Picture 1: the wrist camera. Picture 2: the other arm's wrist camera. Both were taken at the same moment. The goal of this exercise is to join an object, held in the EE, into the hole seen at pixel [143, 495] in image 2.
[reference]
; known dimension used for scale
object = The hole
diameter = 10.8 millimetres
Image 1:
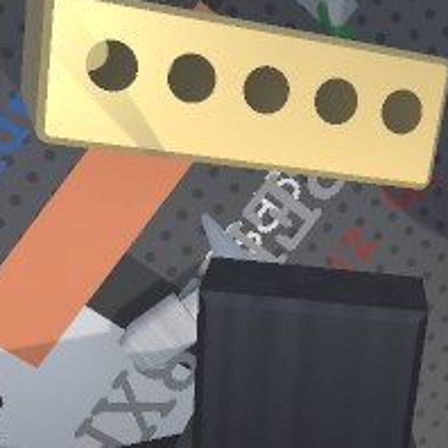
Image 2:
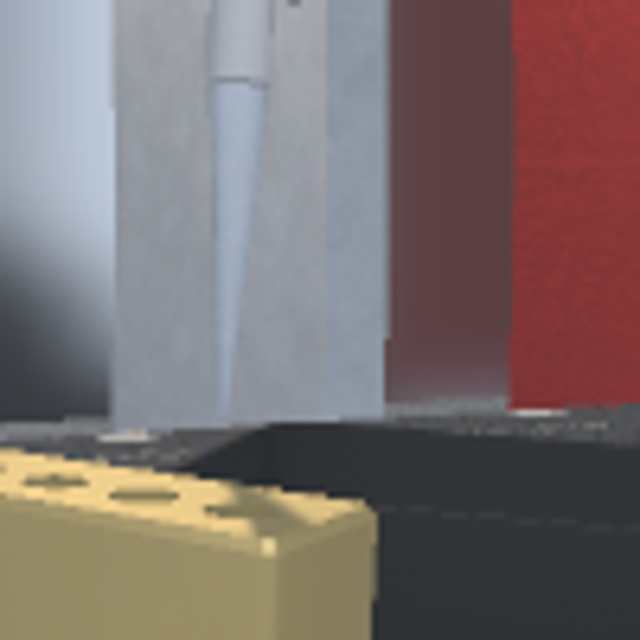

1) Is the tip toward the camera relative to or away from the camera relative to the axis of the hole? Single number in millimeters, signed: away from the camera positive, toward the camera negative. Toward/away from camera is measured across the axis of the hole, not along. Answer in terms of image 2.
27
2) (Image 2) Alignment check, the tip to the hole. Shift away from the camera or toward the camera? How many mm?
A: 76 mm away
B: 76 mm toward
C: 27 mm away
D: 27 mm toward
D
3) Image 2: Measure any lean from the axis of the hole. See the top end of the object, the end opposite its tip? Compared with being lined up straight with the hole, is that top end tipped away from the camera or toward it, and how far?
Away from the camera, 6 degrees.
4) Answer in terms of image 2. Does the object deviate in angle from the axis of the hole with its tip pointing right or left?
left
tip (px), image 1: (205,218)
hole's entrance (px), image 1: (191,78)
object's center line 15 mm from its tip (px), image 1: (220,241)
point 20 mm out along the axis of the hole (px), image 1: (211,87)
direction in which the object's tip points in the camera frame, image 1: [-0.37, -0.42, 0.83]
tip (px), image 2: (221,416)
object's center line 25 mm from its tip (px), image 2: (230,266)
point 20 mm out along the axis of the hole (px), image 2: (145,362)
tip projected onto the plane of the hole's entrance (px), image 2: (220,464)
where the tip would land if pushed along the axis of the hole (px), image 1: (198,210)
